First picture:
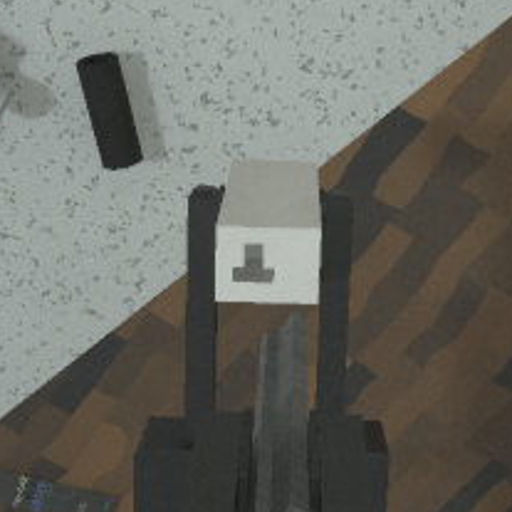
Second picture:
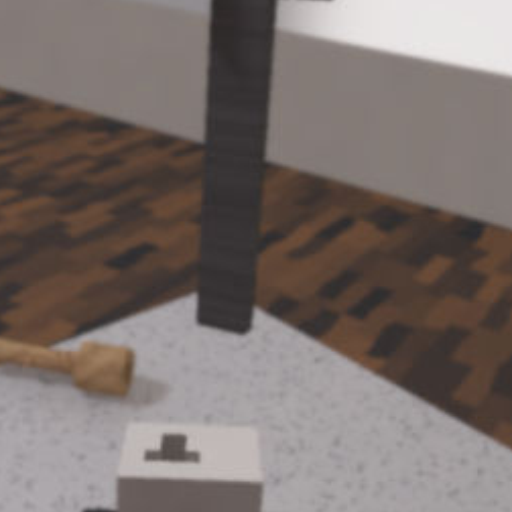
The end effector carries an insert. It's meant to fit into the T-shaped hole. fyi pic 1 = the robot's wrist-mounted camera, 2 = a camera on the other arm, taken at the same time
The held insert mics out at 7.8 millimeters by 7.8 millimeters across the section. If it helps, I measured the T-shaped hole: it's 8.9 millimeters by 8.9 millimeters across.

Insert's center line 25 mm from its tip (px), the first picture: (287, 391)
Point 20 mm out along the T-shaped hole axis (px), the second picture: (177, 333)
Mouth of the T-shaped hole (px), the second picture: (173, 447)
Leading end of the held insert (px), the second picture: (232, 322)
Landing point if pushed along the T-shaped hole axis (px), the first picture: (290, 284)
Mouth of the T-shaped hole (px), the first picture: (253, 263)
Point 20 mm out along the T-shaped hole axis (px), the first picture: (249, 299)
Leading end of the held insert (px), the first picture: (289, 329)
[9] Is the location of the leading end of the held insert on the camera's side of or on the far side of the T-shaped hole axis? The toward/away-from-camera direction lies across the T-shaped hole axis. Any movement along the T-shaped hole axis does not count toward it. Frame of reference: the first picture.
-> Far side
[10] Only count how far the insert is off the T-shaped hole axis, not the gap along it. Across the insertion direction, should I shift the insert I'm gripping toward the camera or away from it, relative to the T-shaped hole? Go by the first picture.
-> I should shift it toward the camera.
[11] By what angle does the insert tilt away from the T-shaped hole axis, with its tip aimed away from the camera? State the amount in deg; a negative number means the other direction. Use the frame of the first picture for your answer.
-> 0
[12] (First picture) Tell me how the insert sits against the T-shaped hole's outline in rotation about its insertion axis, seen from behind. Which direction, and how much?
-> Clockwise, 29 degrees
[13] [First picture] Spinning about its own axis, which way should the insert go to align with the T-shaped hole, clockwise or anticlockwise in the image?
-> It should go anticlockwise.
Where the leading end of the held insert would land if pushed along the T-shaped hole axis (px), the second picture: (223, 464)
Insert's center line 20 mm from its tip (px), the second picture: (241, 186)
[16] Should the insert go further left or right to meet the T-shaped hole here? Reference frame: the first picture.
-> left
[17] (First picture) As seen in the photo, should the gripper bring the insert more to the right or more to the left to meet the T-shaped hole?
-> It should bring it more to the left.
